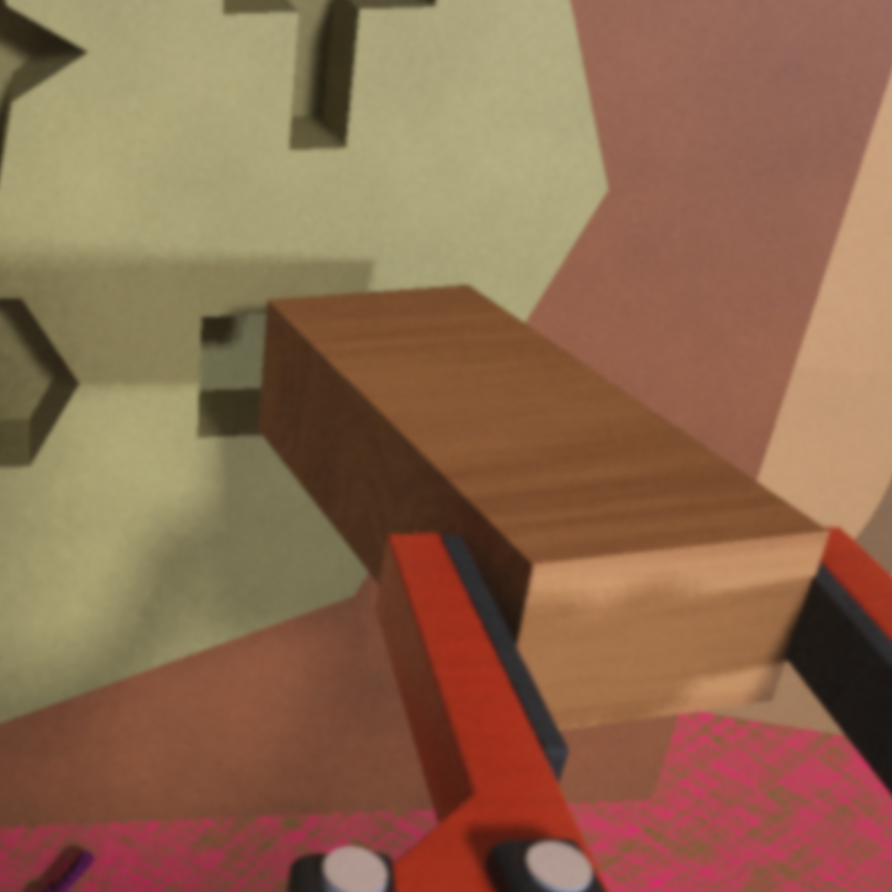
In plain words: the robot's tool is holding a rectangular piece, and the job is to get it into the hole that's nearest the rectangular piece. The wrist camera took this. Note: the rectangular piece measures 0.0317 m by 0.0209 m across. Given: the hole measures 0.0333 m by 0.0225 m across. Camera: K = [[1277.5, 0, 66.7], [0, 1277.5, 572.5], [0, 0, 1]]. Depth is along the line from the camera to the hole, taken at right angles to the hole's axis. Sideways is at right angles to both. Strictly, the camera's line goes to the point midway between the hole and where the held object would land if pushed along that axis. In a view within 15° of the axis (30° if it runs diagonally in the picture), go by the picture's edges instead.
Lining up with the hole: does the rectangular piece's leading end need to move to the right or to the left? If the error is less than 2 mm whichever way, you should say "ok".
Left

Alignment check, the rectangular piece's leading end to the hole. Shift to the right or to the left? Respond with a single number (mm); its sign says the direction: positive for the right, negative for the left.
-10.0

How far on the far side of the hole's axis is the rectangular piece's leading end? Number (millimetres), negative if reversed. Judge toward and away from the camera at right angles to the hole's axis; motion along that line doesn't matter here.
-6.4

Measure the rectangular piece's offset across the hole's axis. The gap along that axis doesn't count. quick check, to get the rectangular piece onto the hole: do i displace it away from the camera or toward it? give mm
away from the camera, 6.4 mm

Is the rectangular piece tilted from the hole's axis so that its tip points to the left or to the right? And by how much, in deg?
Left, 10.3°

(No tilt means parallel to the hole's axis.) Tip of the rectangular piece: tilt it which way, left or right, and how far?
10.3° to the right

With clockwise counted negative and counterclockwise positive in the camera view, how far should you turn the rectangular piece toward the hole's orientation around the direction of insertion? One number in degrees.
+1.5°

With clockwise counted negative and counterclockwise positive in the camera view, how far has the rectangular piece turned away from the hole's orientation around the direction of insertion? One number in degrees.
-1.5°
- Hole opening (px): [298, 375]
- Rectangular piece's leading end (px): [361, 358]
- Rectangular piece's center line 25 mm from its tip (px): [432, 424]
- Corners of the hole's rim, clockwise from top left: [201, 316], [405, 308], [389, 430], [197, 437]
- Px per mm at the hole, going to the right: 6.1
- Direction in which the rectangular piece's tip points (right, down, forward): [-0.19, -0.50, 0.84]
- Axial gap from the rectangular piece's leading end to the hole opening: 15.2 mm
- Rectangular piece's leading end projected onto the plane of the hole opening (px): [341, 317]
